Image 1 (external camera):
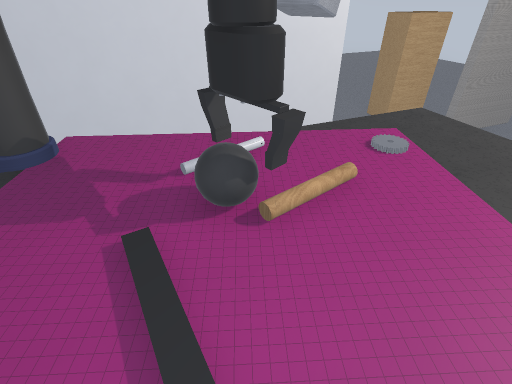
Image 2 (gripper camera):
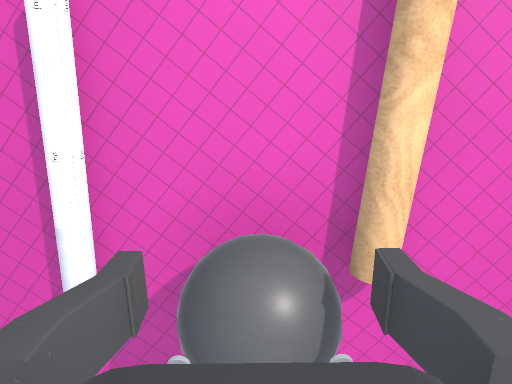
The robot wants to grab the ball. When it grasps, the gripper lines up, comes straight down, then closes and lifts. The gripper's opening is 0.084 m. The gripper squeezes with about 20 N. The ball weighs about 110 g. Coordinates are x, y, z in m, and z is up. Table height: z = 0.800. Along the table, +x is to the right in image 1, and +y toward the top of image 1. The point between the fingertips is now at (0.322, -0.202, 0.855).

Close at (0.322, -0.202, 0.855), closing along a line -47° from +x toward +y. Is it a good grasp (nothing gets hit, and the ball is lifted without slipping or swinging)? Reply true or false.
false
